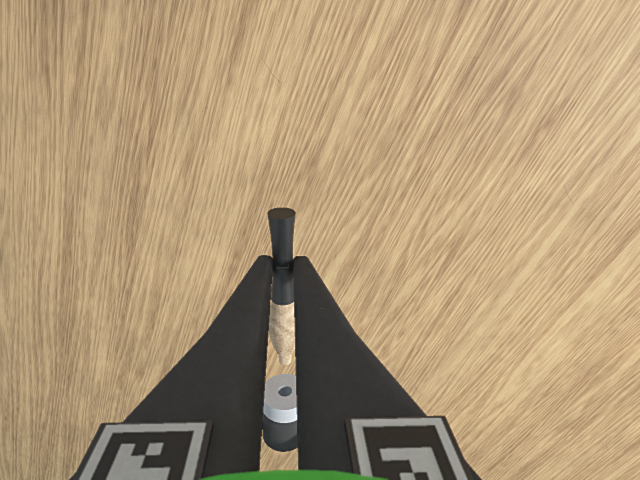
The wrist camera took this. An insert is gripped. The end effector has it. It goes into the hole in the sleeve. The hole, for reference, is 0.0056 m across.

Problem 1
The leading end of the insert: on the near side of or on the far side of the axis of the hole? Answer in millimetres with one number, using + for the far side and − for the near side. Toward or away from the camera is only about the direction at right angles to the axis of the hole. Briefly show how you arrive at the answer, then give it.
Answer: Tip at (285, 360), hole at (285, 390)
Gap along the axis ≈ 10.9 mm
Pushed straight in, it lands at (285, 381)
Its miss has a component of 9.2 px to the far side
Scale that way ≈ 1.89 px/mm
Offset = 9.2 / 1.89 = 4.9 mm
Answer: 4.9

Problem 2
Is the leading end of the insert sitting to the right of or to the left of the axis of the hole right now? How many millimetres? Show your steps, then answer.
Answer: Tip at (285, 360), hole at (285, 390)
Gap along the axis ≈ 10.9 mm
Pushed straight in, it lands at (285, 381)
Its miss has a component of 0.1 px left
Scale that way ≈ 2.51 px/mm
Offset = 0.1 / 2.51 = 0.0 mm
Answer: 0.0 mm

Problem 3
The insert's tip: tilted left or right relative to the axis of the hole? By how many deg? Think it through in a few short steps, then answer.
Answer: Tip at (285, 360)
50 mm back along its center line: (282, 249)
If it were straight, that would be at (285, 246)
The difference has a component of 3.5 px left
At about 2.97 px/mm, that's 3.5 / 2.97 = 1.2 mm
Its rear end leans asin(1.2 / 50) = 1° that way, so its tip points right
Answer: 1° right

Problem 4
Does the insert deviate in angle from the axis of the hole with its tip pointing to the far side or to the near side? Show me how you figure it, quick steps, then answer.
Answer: If it were straight, the insert would be seen about 48° from end-on
It's seen about 46° from end-on
Its rear end leans 48 - 46 = 2° to the near side, so its tip points to the far side
Answer: far side
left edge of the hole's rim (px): (277, 391)
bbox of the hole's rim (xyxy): [277, 385, 292, 396]
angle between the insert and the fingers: 86°
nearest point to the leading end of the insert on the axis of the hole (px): (285, 369)
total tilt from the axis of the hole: 3°
